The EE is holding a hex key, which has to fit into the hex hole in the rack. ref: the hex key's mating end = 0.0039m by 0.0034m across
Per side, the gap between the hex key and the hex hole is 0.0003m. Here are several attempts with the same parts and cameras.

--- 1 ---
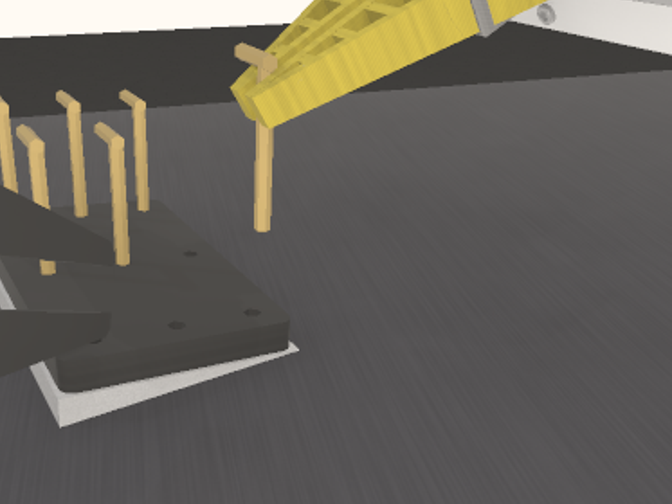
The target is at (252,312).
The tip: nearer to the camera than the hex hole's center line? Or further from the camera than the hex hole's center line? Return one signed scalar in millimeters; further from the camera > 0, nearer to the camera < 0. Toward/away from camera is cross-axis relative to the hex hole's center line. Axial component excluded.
-2.5

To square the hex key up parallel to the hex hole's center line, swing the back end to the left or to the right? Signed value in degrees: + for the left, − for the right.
0

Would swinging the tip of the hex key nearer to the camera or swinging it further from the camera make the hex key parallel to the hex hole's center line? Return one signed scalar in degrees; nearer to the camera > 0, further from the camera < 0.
0

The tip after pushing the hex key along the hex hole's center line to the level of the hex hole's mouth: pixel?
(259,316)

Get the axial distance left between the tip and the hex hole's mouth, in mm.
23.1

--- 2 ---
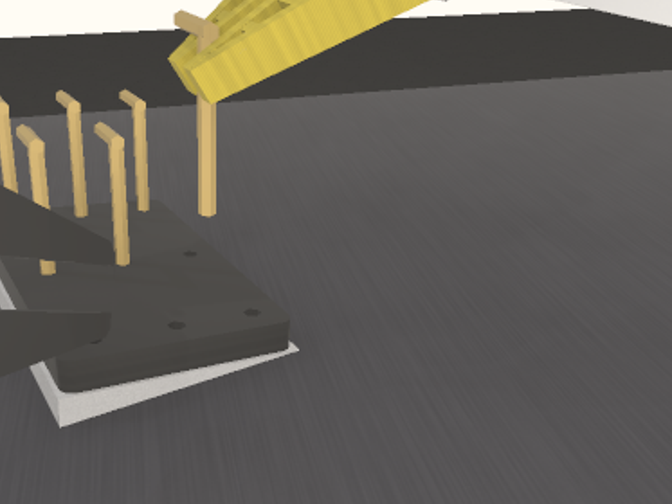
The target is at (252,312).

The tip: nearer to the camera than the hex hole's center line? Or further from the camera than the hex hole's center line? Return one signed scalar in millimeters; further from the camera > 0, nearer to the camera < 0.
-12.1

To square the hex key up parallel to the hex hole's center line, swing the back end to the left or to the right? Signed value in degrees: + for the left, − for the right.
0

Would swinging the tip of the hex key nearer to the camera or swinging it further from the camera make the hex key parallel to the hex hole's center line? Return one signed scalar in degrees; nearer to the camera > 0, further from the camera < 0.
1

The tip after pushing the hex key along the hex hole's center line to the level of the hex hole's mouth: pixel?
(207,333)

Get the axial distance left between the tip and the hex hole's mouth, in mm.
29.8

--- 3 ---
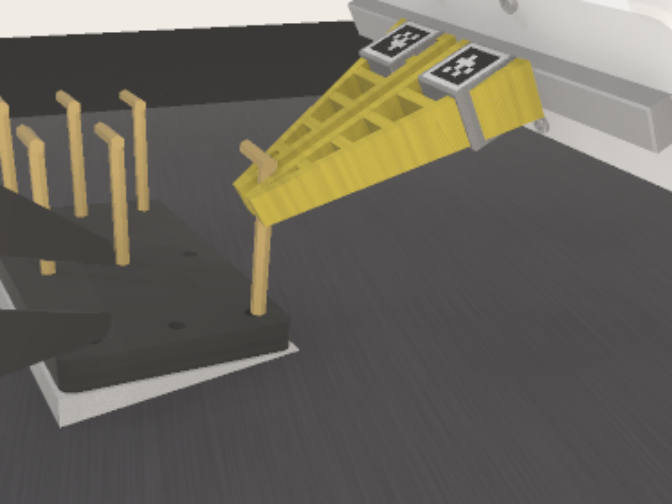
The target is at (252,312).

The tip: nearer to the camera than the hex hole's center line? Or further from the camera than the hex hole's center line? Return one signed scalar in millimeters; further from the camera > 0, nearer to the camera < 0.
-1.4

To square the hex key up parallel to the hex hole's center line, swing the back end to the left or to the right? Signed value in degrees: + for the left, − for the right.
2

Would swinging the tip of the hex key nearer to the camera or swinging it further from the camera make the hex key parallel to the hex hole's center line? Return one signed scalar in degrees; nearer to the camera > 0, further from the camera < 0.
1

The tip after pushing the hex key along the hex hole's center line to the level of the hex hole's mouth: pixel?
(257,315)

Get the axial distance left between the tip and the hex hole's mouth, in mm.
0.6

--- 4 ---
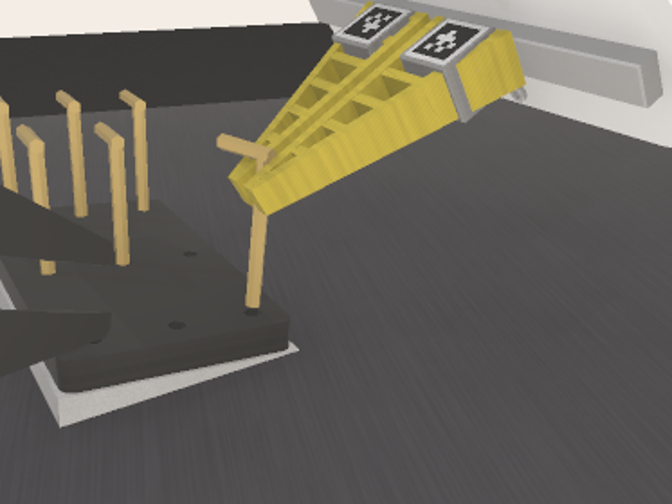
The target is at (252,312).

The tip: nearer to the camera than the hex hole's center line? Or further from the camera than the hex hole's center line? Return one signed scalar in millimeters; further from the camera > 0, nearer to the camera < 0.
0.3

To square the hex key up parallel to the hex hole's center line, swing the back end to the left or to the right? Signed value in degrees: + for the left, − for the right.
3

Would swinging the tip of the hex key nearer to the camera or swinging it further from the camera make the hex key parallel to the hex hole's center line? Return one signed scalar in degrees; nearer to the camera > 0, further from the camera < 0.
-1

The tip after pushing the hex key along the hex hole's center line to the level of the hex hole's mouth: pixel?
(252,312)

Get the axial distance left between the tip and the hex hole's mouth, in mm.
1.8

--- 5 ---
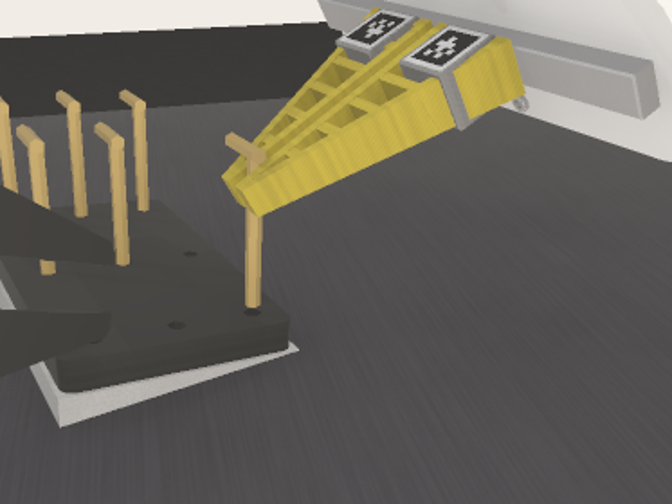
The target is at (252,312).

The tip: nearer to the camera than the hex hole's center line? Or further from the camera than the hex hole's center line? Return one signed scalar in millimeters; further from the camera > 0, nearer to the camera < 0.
0.0

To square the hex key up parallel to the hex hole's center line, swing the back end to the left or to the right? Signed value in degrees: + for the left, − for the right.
0

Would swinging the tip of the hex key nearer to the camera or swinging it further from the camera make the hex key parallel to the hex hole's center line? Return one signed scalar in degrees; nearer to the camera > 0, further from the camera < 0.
0

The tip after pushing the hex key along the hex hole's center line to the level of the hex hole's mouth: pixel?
(252,312)

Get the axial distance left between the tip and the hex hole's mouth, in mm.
2.0

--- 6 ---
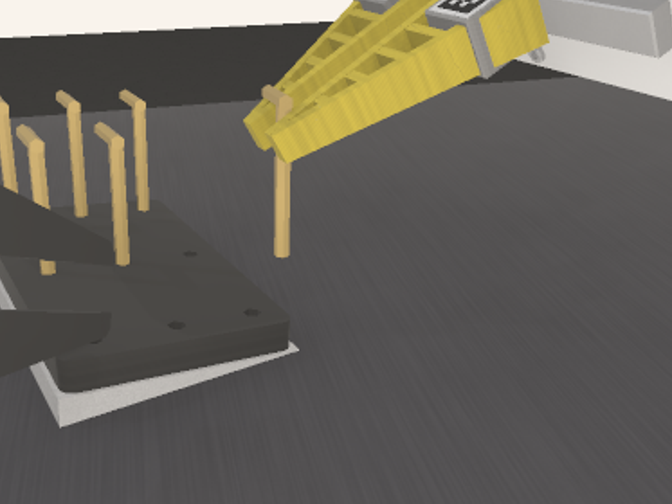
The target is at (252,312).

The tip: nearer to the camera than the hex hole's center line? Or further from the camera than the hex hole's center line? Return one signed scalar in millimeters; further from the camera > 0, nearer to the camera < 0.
7.6

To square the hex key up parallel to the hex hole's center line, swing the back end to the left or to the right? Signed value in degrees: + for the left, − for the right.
-1

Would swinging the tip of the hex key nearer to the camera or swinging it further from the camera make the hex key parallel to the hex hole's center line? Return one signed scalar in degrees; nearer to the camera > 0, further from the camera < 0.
-2

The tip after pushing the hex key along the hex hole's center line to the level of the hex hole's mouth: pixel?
(279,301)

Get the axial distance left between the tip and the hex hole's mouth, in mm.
12.8

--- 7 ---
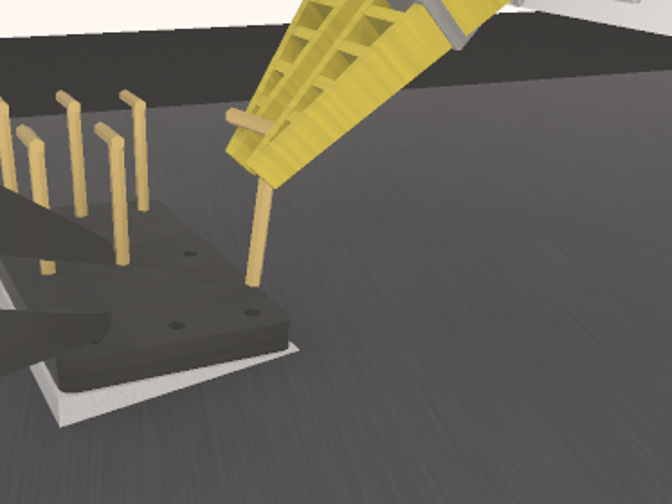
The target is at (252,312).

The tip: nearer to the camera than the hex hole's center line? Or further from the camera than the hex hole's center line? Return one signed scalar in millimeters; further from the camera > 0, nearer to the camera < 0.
-0.2

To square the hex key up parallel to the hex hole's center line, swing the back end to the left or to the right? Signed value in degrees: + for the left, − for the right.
6

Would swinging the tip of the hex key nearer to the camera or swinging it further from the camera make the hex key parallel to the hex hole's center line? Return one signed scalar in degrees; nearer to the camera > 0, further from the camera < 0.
-1

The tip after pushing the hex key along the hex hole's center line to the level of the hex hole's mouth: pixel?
(252,312)

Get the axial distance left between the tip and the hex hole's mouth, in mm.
7.8
